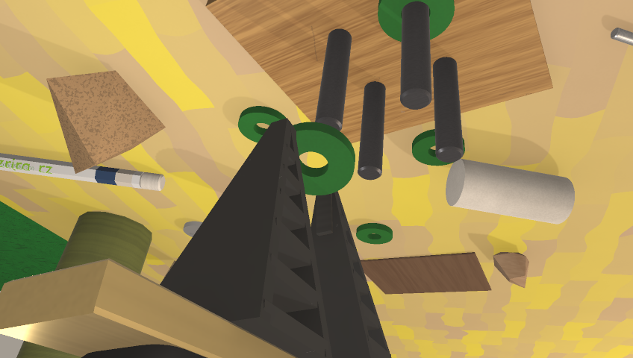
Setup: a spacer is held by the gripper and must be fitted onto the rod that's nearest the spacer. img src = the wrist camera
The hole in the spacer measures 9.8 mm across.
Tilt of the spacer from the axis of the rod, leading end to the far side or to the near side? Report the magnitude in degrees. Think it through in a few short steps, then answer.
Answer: Leading end at (314, 155)
10 mm back along its center line: (309, 176)
If it were straight, that would be at (310, 182)
The difference has a component of 5.0 px to the near side
At about 1.76 px/mm, that's 5.0 / 1.76 = 2.8 mm
Its rear end leans asin(2.8 / 10) = 16° that way, so its leading end points to the far side
Final answer: Far side, 16 degrees
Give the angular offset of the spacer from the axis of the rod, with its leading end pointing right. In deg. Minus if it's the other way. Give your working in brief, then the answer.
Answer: Leading end at (314, 155)
10 mm back along its center line: (309, 176)
If it were straight, that would be at (310, 182)
The difference has a component of 1.5 px left
At about 3.37 px/mm, that's 1.5 / 3.37 = 0.4 mm
Its rear end leans asin(0.4 / 10) = 2° that way, so its leading end points right
Final answer: 2
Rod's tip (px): (328, 127)
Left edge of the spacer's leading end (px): (274, 149)
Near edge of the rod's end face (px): (329, 120)
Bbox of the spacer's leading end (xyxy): [274, 121, 355, 186]
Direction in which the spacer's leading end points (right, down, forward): [0.14, -0.64, 0.75]
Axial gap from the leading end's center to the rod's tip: 12.3 mm
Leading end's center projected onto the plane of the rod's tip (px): (318, 125)
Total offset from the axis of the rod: 3.2 mm
